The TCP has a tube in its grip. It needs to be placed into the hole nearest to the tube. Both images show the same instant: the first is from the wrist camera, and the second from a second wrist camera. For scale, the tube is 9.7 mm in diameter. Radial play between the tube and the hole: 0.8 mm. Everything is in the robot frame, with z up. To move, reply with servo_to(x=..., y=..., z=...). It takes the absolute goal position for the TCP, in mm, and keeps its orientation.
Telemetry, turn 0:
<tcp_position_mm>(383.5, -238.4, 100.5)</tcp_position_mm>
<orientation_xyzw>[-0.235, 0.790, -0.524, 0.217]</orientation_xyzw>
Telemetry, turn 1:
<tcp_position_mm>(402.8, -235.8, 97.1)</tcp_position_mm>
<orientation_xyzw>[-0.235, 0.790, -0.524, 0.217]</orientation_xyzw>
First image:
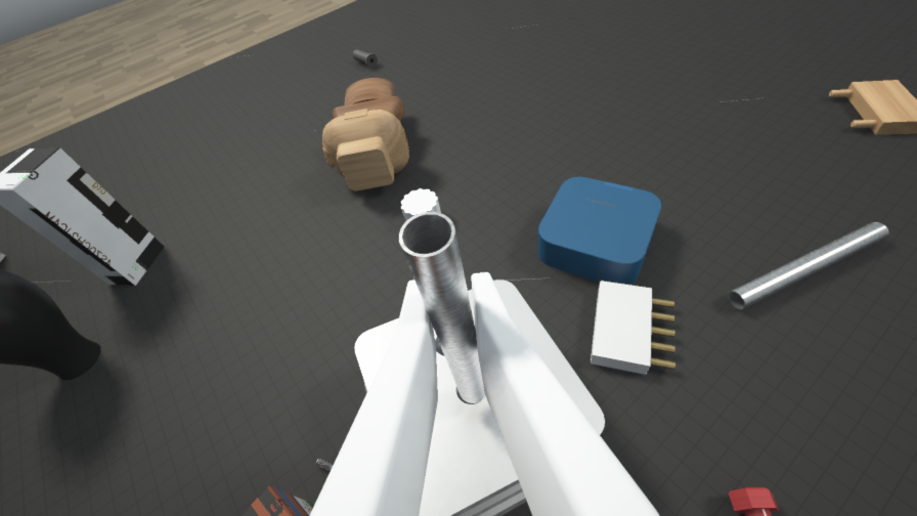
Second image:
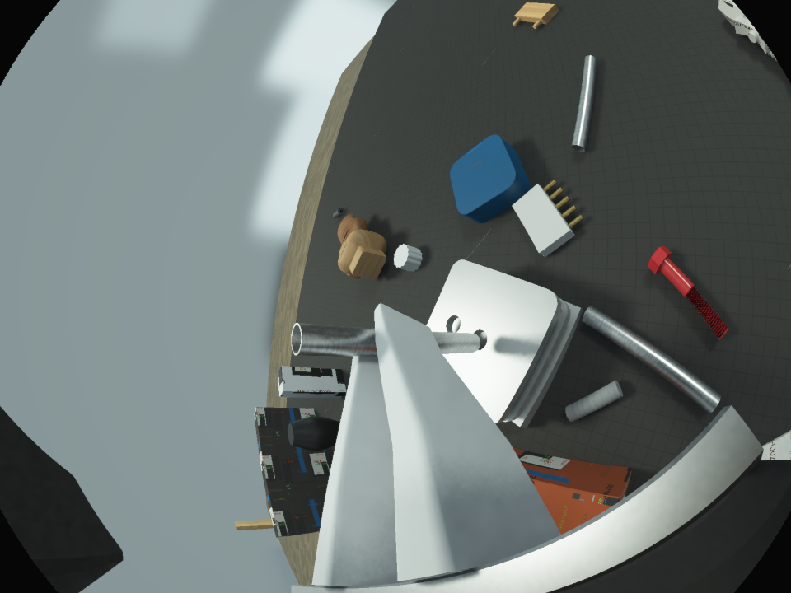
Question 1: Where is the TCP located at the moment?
(402.8, -235.8, 97.1)
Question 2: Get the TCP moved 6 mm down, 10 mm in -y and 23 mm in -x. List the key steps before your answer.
Now at (402.8, -235.8, 97.1)
Move by (-23.0, -10.0, -6.0)
x: 402.8 - 23.0 = 379.8
y: -235.8 - 10.0 = -245.8
z: 97.1 - 6.0 = 91.1
Final answer: servo_to(x=379.8, y=-245.8, z=91.1)
